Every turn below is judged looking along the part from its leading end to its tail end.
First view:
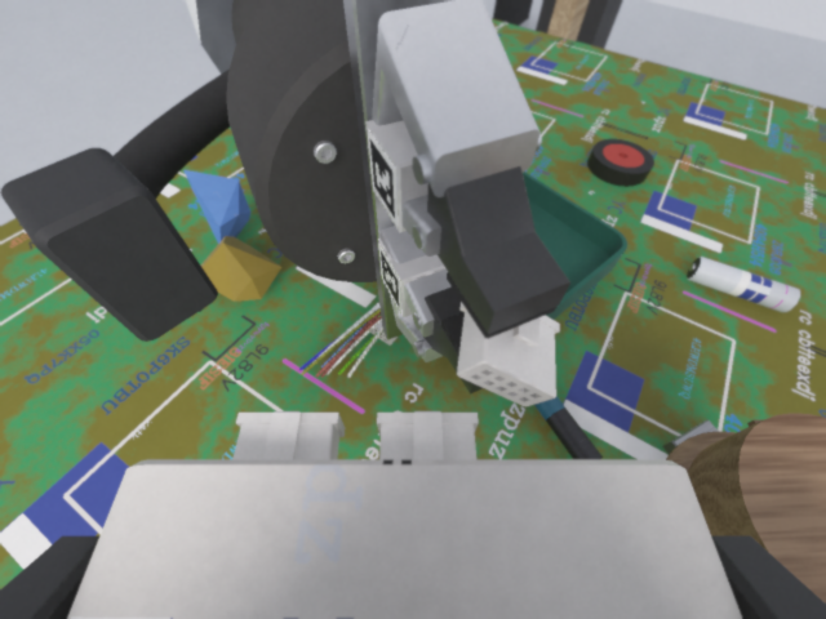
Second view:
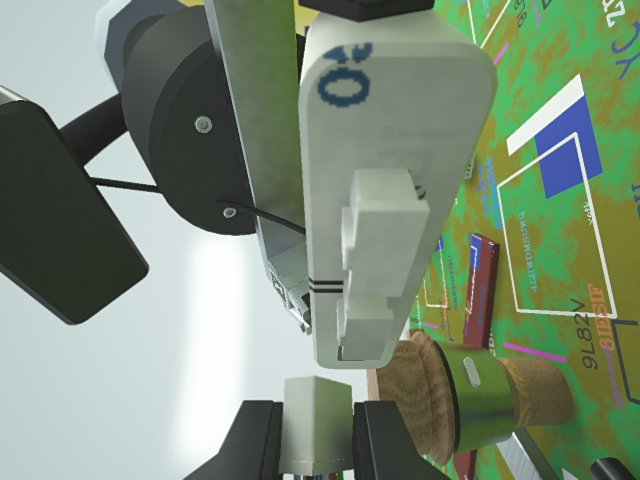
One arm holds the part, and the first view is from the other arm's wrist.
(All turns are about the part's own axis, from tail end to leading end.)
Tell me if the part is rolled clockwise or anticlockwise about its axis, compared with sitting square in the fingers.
clockwise
